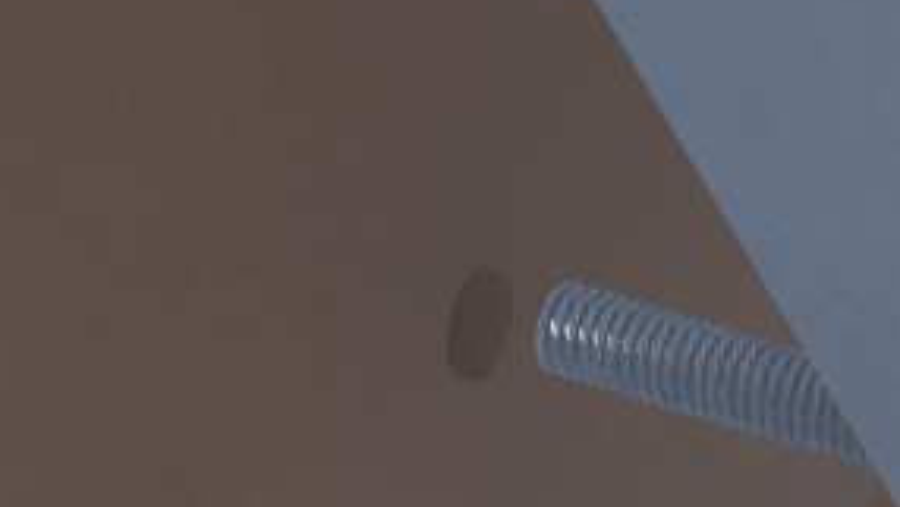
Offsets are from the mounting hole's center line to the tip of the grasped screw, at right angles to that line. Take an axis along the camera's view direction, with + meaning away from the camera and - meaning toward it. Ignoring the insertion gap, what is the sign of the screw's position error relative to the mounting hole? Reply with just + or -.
-
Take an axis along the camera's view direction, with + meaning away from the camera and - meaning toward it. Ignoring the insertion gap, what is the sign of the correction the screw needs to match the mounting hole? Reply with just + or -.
+
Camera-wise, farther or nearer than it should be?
Nearer
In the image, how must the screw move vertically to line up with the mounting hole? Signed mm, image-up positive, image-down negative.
-1 mm
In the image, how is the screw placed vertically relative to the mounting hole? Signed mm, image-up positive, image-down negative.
+1 mm
